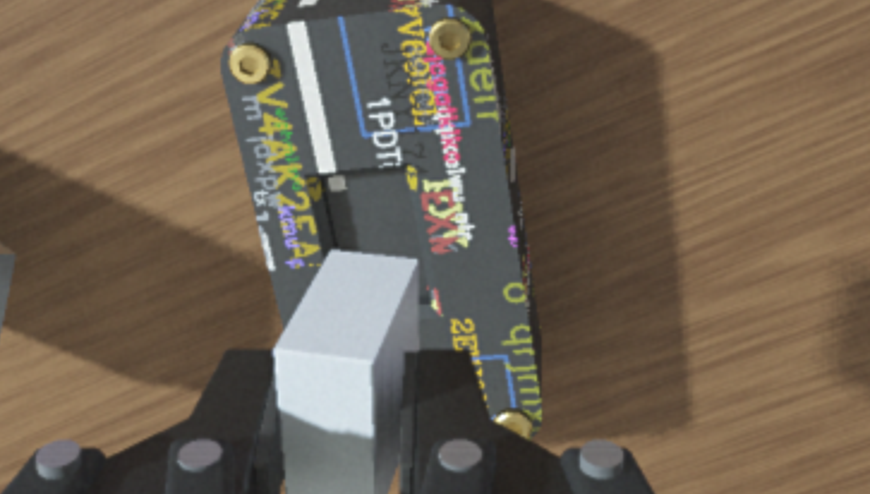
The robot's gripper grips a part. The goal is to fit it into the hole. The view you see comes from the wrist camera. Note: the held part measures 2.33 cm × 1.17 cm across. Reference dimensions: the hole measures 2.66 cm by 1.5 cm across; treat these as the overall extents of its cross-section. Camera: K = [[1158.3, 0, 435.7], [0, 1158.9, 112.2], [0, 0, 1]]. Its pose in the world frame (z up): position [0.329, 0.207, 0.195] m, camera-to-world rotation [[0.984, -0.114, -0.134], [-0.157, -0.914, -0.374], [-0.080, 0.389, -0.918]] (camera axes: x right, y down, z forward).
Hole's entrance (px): [374, 247]
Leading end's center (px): [377, 328]
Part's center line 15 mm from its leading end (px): [346, 396]
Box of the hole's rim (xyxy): [317, 173, 430, 317]
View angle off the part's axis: 37°
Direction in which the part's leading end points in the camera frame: [0.21, -0.40, 0.89]
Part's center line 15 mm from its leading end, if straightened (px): [361, 396]
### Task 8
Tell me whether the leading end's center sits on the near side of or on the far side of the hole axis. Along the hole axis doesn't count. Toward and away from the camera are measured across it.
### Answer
Near side
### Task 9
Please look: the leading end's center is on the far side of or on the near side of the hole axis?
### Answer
Near side
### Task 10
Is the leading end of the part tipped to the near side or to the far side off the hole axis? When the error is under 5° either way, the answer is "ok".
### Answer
ok
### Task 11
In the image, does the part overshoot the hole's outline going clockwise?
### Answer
Yes.
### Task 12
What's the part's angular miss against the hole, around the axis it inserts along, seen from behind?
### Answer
9 degrees clockwise
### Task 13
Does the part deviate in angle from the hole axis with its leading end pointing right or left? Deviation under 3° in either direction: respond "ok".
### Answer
Right
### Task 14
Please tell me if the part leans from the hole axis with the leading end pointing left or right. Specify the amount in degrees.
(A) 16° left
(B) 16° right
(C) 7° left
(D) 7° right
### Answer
D
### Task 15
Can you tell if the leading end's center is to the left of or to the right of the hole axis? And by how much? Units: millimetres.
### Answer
Right, 3.2 mm
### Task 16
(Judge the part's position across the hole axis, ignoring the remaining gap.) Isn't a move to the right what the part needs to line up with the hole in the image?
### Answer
No
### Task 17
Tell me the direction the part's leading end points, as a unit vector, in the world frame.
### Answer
[0.13, 0.00, -0.99]
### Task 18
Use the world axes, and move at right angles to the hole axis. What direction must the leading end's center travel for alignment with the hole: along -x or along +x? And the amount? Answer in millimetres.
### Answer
-x, 7.4 mm
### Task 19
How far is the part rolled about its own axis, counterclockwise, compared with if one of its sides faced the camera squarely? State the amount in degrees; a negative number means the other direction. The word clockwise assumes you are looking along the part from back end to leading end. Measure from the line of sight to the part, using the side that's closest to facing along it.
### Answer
22
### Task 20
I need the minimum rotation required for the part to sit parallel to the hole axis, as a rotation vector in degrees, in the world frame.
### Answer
[0, 8, 0]
